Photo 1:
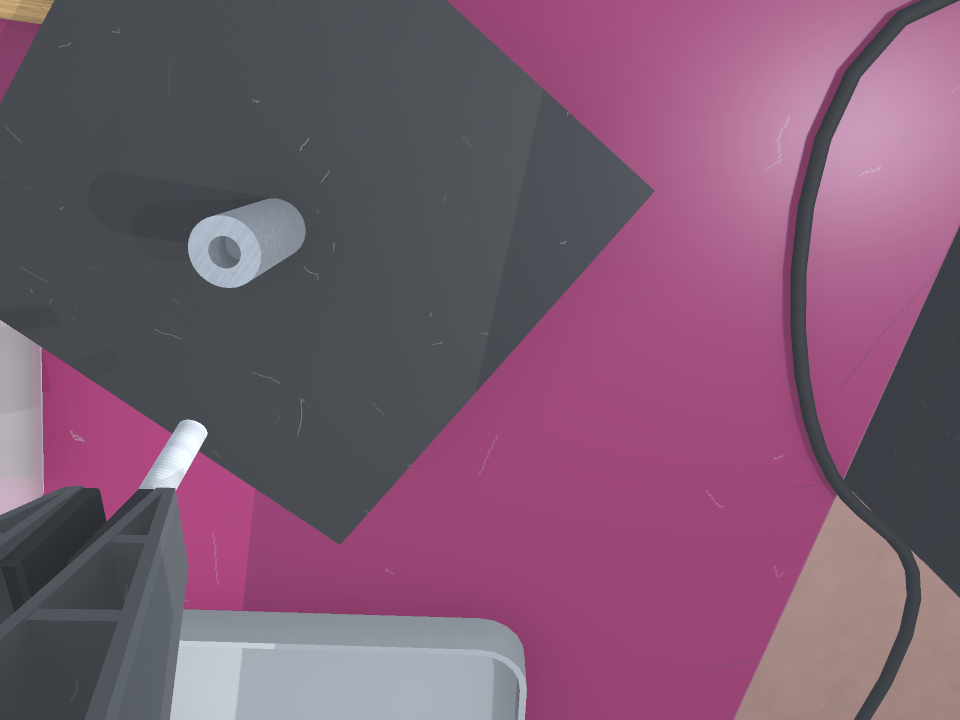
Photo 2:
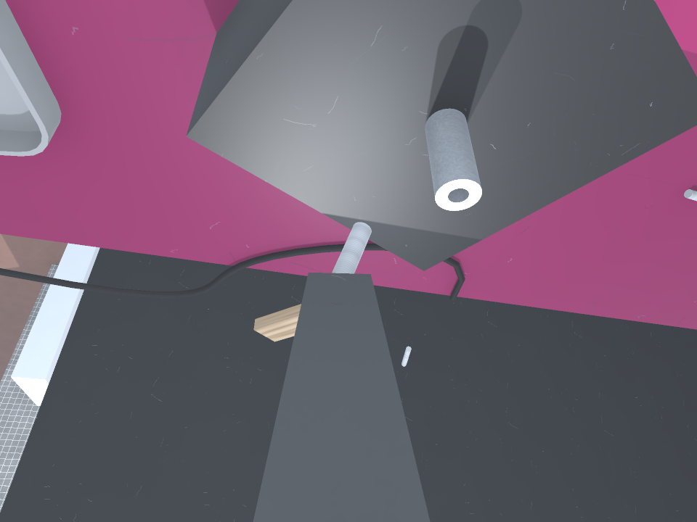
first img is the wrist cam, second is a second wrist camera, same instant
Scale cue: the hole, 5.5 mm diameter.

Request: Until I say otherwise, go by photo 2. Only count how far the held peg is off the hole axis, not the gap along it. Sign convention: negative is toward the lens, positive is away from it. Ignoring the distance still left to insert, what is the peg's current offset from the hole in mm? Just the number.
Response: -8.7
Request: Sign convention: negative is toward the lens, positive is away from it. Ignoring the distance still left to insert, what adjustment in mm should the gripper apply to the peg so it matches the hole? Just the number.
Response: 8.7
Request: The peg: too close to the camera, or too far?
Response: Too close
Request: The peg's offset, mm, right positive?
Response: -24.7 mm
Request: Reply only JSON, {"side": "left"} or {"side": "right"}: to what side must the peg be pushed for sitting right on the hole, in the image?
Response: {"side": "right"}
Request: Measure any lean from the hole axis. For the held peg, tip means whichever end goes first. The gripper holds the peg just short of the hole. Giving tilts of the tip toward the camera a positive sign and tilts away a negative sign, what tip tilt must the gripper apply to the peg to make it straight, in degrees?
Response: +8°
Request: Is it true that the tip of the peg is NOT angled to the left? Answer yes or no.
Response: yes
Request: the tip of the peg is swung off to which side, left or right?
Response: right
